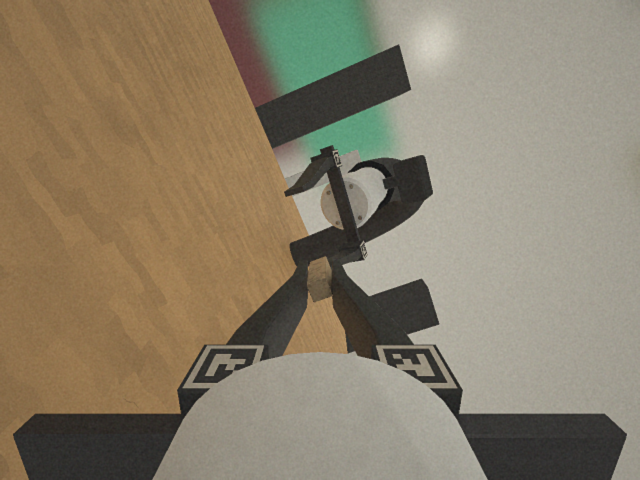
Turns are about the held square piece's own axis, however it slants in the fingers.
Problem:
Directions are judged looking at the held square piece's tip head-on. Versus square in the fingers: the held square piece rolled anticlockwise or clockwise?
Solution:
Clockwise
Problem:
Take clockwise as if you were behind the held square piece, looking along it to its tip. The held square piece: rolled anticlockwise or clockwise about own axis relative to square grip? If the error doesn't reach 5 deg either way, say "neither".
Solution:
Anticlockwise
